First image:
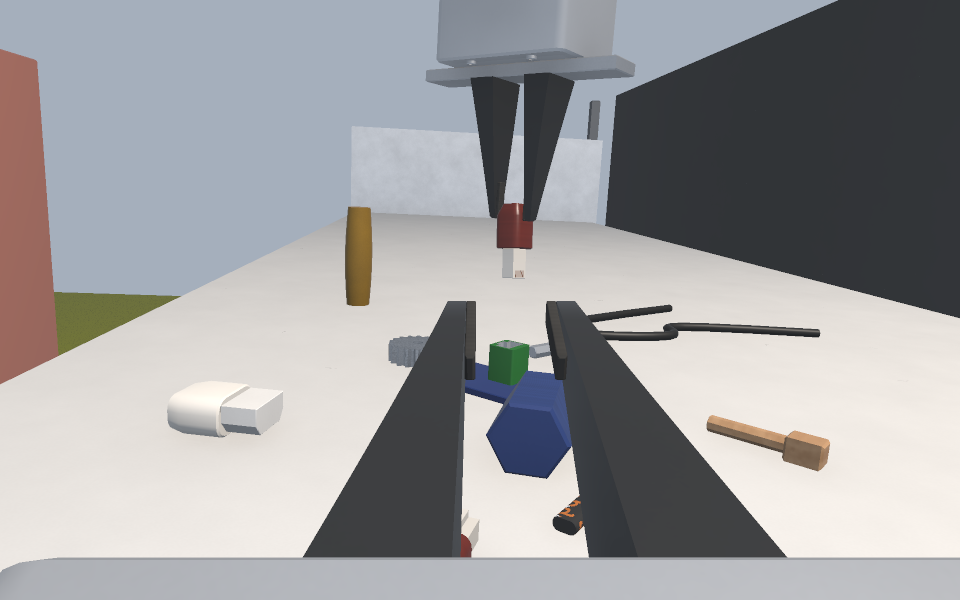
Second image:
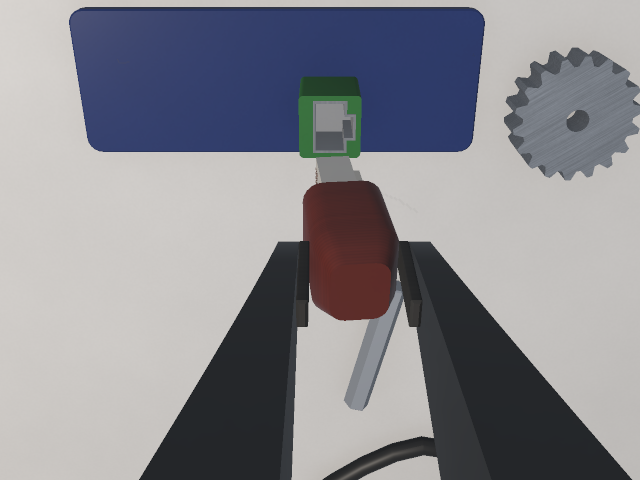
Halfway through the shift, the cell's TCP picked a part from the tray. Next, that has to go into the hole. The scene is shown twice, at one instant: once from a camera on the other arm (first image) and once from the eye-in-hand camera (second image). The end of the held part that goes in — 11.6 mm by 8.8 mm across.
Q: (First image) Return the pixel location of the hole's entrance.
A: (509, 344)

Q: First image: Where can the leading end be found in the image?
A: (513, 278)

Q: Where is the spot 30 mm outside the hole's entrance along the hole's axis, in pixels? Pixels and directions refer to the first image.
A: (513, 288)

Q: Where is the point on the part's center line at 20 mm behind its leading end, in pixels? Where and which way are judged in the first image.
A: (514, 238)

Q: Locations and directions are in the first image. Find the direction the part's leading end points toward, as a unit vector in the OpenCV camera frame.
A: [-0.02, 1.00, 0.04]

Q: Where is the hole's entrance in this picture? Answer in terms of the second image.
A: (329, 127)

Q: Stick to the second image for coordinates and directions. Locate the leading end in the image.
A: (331, 181)

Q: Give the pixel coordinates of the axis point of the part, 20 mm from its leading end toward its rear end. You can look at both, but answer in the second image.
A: (345, 234)

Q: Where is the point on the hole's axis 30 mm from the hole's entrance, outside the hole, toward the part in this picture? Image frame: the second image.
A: (331, 172)

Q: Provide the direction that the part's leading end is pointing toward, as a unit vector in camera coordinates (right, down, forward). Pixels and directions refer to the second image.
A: [-0.11, -0.54, 0.84]

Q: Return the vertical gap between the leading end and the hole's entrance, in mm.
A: 35.1

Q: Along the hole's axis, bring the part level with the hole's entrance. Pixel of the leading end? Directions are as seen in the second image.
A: (329, 127)

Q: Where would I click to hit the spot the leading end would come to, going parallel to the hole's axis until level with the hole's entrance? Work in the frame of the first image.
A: (509, 344)

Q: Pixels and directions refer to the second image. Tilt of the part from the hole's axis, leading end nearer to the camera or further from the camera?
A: nearer

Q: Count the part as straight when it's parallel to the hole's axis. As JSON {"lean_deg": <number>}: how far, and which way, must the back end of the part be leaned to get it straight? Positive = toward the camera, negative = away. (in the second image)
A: {"lean_deg": 5.8}

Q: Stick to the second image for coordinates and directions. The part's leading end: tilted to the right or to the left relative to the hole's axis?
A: left

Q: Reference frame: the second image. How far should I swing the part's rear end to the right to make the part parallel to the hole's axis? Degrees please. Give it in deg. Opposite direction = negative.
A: -5.9

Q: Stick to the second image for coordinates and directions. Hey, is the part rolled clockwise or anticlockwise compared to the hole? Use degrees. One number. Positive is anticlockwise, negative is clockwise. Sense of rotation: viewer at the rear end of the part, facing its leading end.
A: 0.0
